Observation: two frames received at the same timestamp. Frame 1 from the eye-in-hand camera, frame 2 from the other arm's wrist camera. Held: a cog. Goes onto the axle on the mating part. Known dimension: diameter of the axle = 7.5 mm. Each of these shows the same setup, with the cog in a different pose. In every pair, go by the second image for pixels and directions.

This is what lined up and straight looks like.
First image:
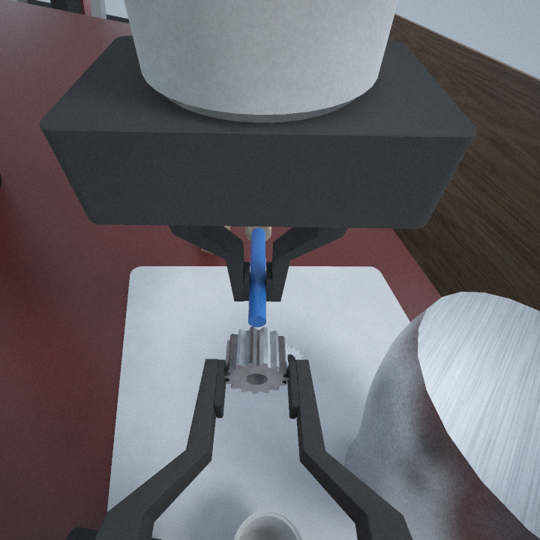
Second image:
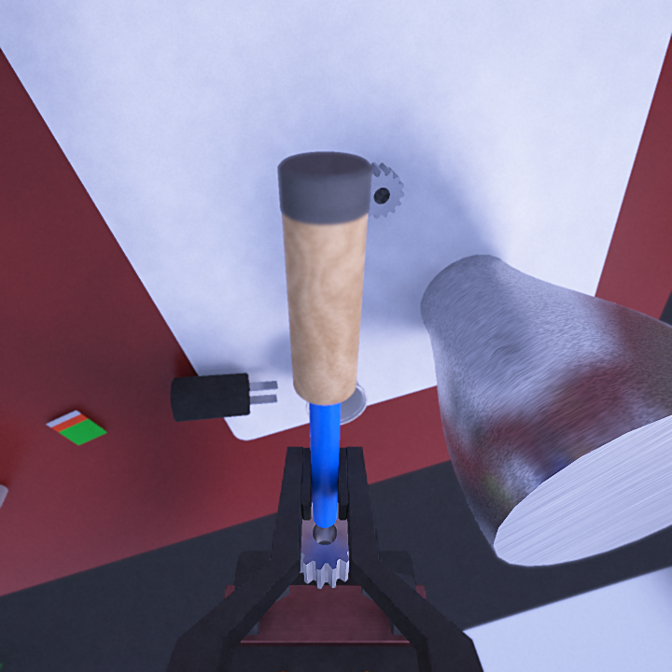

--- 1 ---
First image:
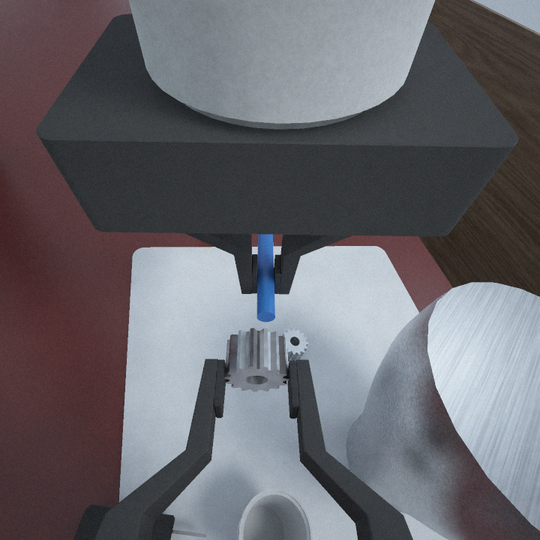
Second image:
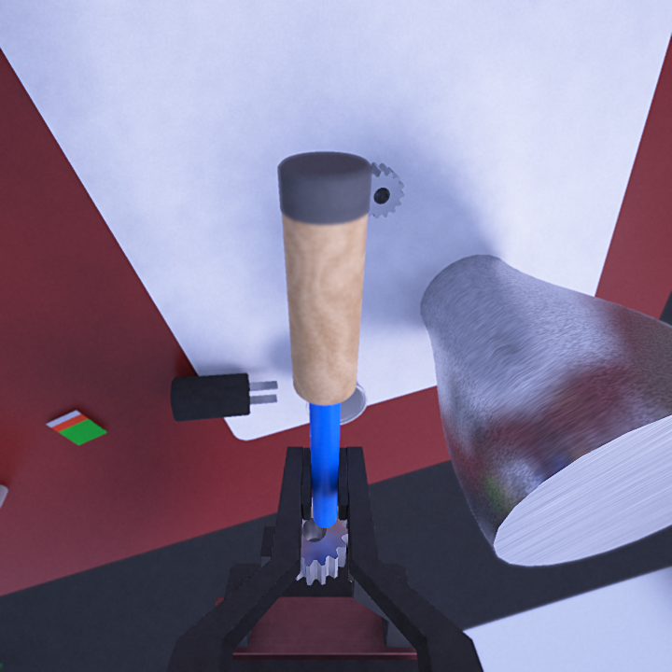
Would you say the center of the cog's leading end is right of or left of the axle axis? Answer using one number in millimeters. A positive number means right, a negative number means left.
-3.4
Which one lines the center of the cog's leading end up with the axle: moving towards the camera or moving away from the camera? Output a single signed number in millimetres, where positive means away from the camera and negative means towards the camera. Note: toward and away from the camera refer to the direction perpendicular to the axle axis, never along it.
-1.3
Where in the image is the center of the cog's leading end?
[314, 529]

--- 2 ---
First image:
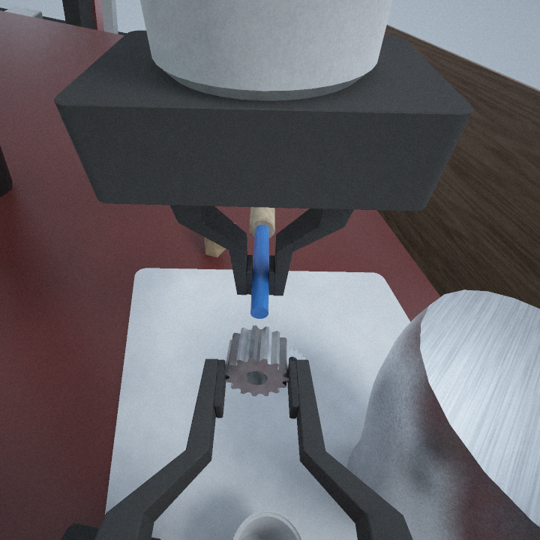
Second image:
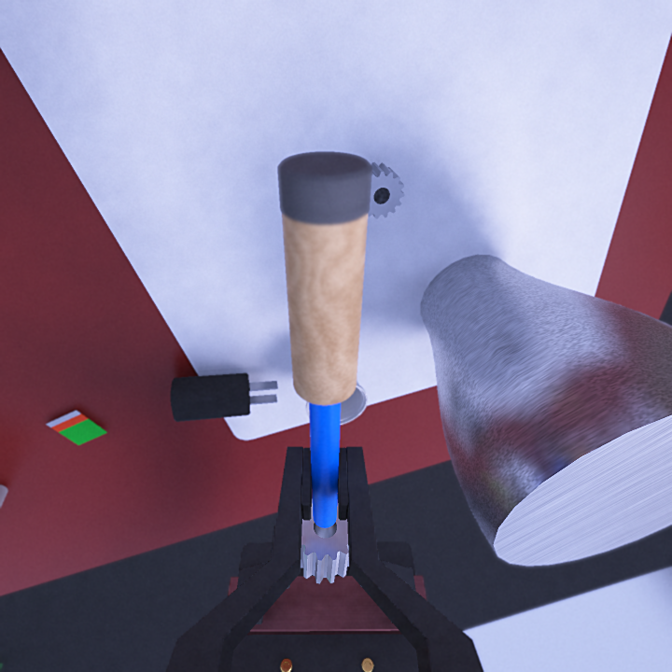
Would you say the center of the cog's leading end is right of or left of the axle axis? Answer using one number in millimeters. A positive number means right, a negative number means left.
0.1
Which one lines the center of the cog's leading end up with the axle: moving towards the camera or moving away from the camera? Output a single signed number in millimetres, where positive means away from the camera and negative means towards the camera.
-3.4
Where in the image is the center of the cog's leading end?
[325, 526]

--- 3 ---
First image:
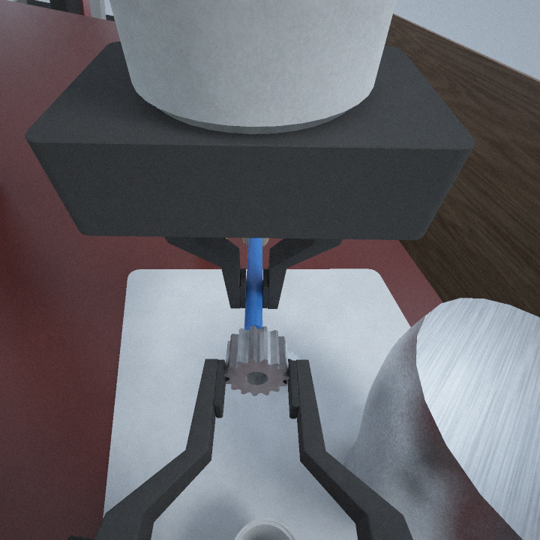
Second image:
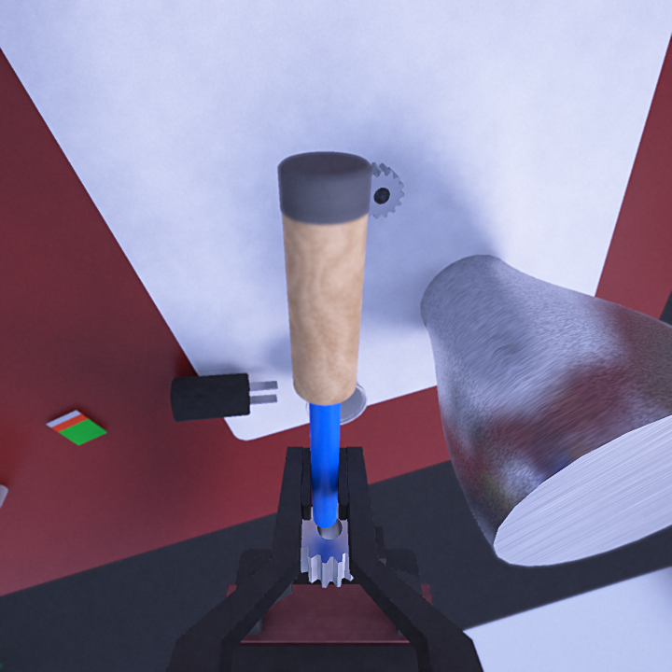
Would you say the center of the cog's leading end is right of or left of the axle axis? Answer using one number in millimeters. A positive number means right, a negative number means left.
1.6
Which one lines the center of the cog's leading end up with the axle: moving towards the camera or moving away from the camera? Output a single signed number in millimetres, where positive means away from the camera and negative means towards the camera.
0.0
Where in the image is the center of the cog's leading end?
[329, 527]

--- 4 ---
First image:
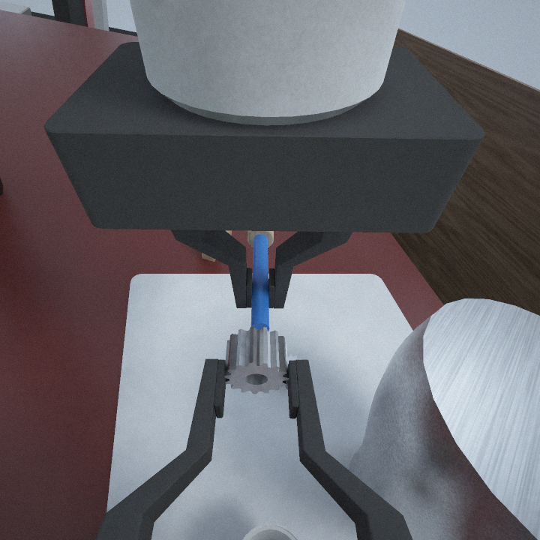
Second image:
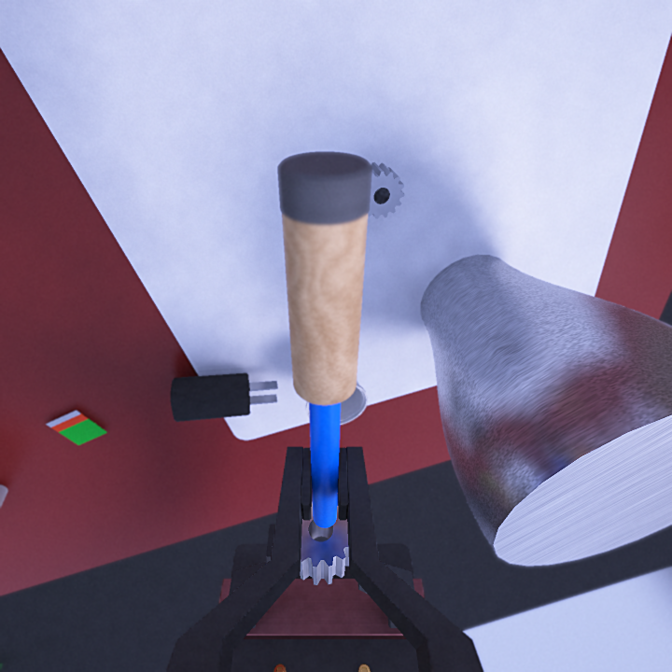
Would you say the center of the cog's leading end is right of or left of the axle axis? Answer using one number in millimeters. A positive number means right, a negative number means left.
-1.2
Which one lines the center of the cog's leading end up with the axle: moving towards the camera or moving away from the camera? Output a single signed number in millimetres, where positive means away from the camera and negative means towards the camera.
0.3
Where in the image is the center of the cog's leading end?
[321, 528]

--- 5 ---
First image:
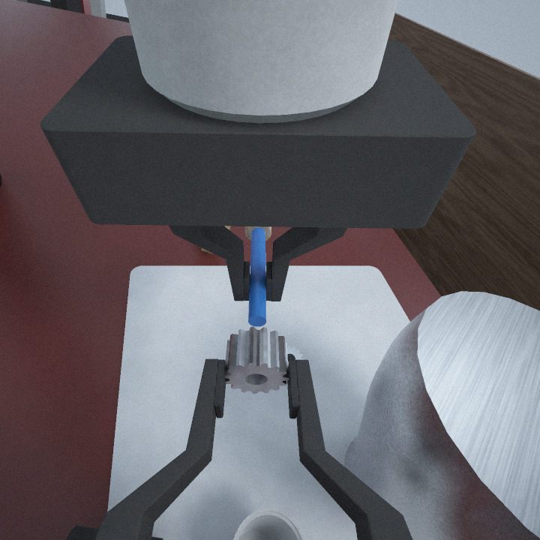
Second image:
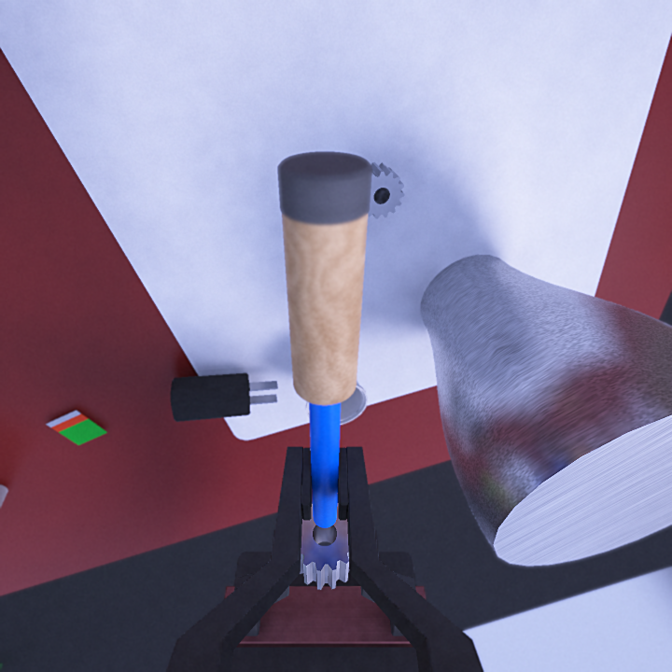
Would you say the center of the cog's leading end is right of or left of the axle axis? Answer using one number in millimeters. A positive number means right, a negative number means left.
0.0
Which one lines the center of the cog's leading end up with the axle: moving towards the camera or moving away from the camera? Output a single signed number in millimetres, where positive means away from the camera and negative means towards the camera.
0.2
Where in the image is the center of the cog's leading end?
[324, 533]
